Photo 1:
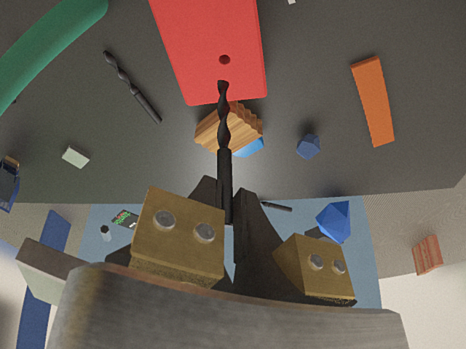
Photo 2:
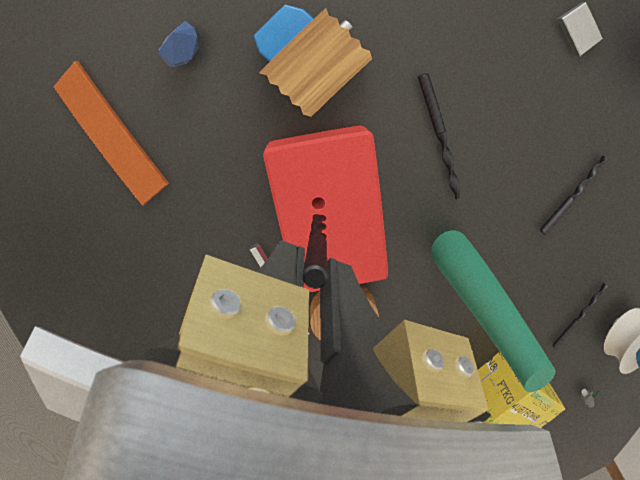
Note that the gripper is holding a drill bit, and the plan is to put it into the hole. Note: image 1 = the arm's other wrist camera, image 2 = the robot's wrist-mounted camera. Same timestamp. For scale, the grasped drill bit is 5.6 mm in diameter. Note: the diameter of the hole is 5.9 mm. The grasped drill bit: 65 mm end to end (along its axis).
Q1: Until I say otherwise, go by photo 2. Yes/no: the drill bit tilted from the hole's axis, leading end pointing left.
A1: No
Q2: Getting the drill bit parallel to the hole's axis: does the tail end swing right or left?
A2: Right
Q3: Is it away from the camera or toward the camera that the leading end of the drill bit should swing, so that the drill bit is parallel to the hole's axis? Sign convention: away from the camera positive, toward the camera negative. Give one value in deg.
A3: -11.3
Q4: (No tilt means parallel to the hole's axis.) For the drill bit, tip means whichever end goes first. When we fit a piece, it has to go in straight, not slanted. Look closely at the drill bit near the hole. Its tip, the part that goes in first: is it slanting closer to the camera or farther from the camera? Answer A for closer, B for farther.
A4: B
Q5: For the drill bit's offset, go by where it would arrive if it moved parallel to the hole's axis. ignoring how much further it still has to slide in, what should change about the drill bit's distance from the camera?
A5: make it farther
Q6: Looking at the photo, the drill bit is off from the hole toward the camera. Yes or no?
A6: Yes
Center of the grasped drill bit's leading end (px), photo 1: (223, 81)
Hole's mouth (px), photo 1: (224, 59)
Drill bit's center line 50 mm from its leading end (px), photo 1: (224, 184)
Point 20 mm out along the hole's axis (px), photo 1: (222, 81)
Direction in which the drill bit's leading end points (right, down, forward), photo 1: [-0.03, -0.91, 0.41]
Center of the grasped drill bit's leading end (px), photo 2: (319, 217)
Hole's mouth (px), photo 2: (318, 203)
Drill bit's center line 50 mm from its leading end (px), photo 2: (316, 256)
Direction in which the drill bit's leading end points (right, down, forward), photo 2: [0.02, -0.27, 0.96]
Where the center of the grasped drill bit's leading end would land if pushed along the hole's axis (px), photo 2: (317, 201)
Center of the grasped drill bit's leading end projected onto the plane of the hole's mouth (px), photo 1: (225, 61)
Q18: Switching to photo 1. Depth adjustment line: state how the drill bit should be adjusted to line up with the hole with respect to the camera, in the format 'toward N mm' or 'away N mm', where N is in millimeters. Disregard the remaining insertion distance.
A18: toward 1 mm
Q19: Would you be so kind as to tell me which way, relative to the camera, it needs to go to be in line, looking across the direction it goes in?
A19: Toward the camera
